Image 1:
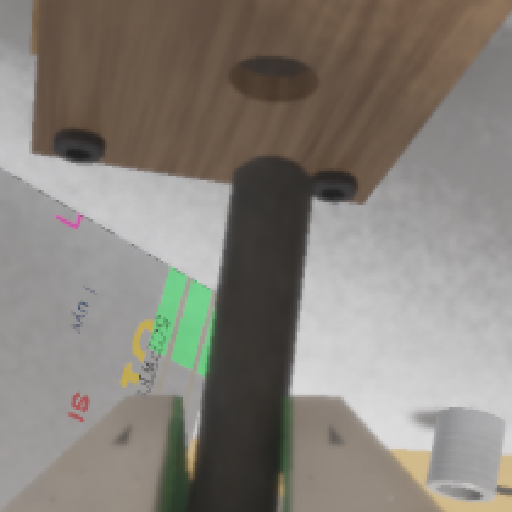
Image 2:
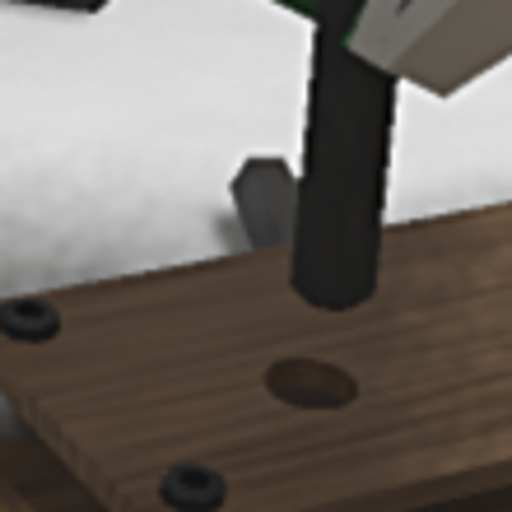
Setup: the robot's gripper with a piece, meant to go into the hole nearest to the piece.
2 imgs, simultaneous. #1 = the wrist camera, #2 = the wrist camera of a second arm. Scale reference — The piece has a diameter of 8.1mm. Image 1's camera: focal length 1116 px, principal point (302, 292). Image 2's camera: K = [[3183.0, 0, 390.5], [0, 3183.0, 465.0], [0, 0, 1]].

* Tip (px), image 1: (275, 167)
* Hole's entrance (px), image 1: (274, 80)
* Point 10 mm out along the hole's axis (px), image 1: (268, 168)
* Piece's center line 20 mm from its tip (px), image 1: (250, 362)
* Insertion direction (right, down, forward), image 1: [0.05, -0.94, 0.34]
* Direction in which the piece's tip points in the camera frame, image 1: [0.10, -0.94, 0.32]
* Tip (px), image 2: (331, 297)
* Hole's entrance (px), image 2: (310, 384)
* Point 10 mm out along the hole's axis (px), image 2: (325, 293)
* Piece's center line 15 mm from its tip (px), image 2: (346, 152)
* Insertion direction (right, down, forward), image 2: [-0.15, 0.83, 0.54]
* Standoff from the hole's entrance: 10 mm
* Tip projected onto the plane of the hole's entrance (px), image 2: (316, 386)
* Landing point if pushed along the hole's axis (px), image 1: (280, 79)

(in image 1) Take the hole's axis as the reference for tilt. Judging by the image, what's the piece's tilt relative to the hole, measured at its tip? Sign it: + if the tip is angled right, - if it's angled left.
3.1°

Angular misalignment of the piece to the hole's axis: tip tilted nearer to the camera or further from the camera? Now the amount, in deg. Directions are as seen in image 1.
1.2° nearer

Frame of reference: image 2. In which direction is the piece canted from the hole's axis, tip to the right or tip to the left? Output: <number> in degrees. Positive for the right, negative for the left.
3.1
